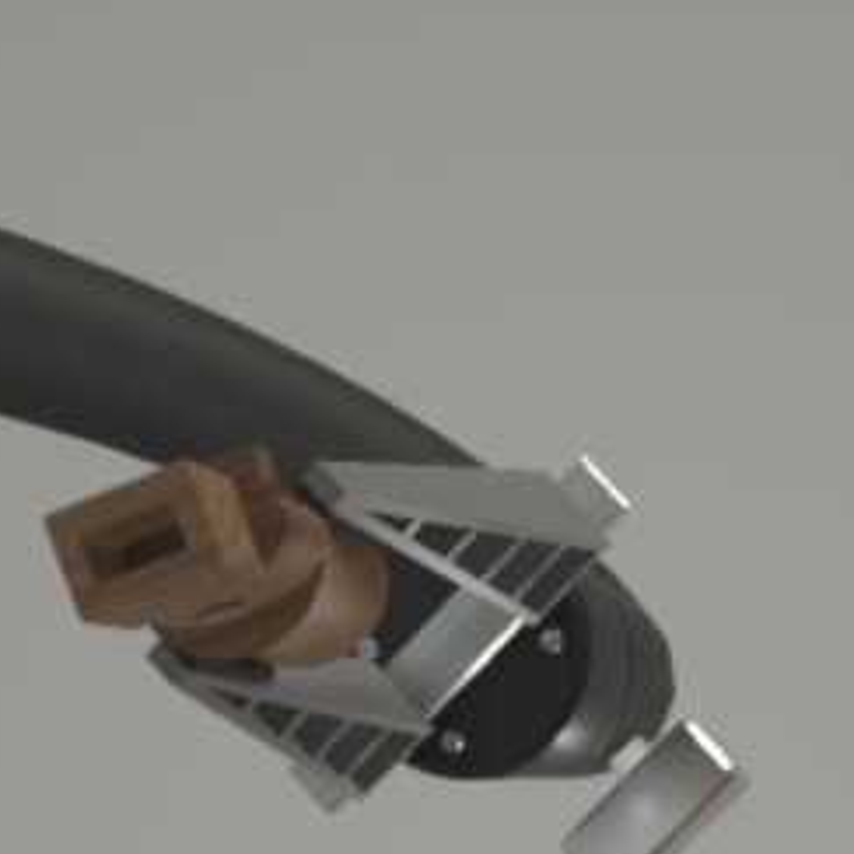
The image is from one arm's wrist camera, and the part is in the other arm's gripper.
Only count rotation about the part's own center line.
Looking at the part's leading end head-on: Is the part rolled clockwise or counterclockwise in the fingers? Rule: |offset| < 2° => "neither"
clockwise

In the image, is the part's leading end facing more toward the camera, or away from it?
toward

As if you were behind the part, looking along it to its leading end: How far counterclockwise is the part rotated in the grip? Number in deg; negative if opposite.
26

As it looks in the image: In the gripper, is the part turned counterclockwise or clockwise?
clockwise
